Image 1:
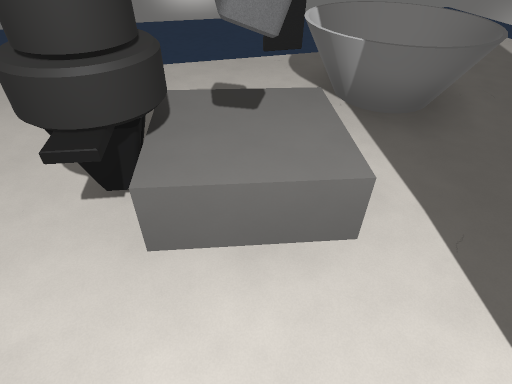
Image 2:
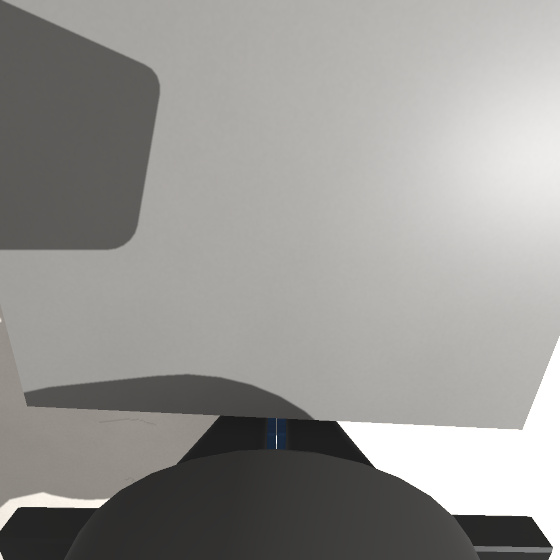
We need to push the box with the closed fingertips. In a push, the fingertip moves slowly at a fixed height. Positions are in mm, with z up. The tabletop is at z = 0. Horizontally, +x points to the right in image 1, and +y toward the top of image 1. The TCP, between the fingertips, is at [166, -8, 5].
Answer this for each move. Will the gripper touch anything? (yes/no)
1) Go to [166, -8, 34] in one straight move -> no
